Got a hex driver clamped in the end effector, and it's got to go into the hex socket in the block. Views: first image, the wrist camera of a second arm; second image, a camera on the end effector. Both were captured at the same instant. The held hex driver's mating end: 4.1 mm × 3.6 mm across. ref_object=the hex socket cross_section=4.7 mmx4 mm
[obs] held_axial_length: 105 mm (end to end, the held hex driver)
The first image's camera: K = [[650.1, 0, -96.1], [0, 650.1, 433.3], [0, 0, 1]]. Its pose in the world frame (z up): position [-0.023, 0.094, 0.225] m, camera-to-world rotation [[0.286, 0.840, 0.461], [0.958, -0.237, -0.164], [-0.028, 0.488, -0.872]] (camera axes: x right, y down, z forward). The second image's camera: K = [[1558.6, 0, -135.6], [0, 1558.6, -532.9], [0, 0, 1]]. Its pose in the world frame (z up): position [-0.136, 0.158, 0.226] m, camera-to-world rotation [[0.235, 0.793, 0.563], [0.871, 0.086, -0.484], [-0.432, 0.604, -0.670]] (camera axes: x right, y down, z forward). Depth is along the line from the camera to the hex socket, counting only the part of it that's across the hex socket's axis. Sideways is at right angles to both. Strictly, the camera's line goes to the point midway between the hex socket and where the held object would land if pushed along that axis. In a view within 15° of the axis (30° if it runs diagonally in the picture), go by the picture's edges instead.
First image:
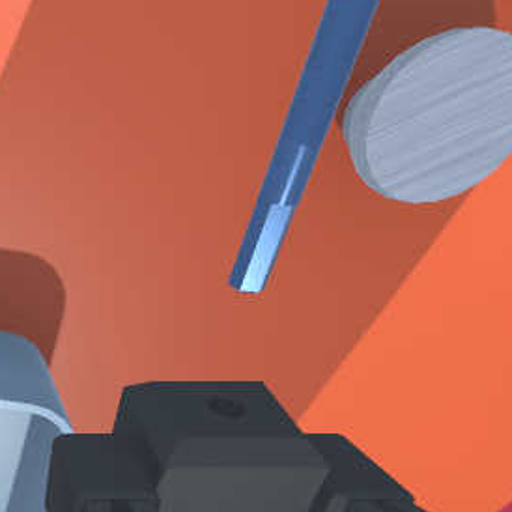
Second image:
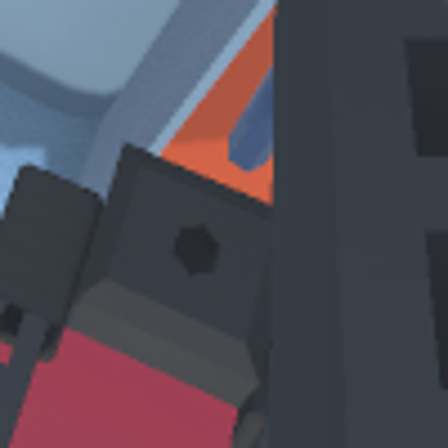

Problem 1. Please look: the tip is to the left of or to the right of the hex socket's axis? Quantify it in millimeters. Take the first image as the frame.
Left, 2.4 mm
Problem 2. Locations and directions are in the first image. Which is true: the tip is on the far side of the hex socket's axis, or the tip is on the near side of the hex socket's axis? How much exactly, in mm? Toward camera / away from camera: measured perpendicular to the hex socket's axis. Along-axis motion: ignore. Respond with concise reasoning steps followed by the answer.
The first image: tip at (245, 287), hex socket at (227, 406)
The second image: tip at (246, 151), hex socket at (197, 249)
Let g be the gap along the axis, d the offset away from the first image's camera, and s the offset to the right in the first image
s ≈ -2.4 mm
In the first image it looks 13.7 mm out along the axis: 0.86 g + 0.52 d + 0.01 s = 13.7
In the second image it looks 10.0 mm out along the axis: 0.27 g + 0.91 d - 0.32 s = 10.0
Solving: g = 12.0 mm, d = 6.6 mm
Answer: Far side, 6.6 mm
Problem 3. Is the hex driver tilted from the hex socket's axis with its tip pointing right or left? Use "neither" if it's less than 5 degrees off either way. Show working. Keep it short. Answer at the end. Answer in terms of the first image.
Tip at (245, 287)
20 mm back along its center line: (317, 96)
If it were straight, that would be at (311, 96)
The difference has a component of 5.3 px right
At about 11.44 px/mm, that's 5.3 / 11.44 = 0.5 mm
Its rear end leans asin(0.5 / 20) = 1° that way, so its tip points left
Answer: neither
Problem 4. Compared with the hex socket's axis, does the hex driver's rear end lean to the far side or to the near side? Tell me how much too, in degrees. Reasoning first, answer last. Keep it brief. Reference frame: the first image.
Tip at (245, 287)
20 mm back along its center line: (317, 96)
If it were straight, that would be at (311, 96)
The difference has a component of 1.5 px to the far side
At about 1.93 px/mm, that's 1.5 / 1.93 = 0.8 mm
Its rear end leans asin(0.8 / 20) = 2° that way, so its tip points to the near side
Answer: Far side, 2 degrees
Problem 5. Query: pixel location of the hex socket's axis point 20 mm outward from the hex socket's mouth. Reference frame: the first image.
(287, 243)
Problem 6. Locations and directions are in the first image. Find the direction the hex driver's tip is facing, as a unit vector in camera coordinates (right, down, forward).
[-0.04, 0.80, 0.59]
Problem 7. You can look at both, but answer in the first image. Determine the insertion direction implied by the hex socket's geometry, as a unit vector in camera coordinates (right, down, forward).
[0.00, 0.79, 0.61]
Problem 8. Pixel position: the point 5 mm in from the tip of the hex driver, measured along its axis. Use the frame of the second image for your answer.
(256, 135)
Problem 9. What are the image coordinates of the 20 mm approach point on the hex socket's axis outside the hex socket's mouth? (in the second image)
(225, 193)
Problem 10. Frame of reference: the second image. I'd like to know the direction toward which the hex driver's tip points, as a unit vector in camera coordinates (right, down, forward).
[-0.01, 0.64, 0.77]
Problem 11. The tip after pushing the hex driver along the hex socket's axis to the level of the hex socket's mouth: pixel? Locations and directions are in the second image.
(228, 186)
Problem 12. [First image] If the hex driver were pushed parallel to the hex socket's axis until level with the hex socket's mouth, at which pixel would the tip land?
(215, 374)
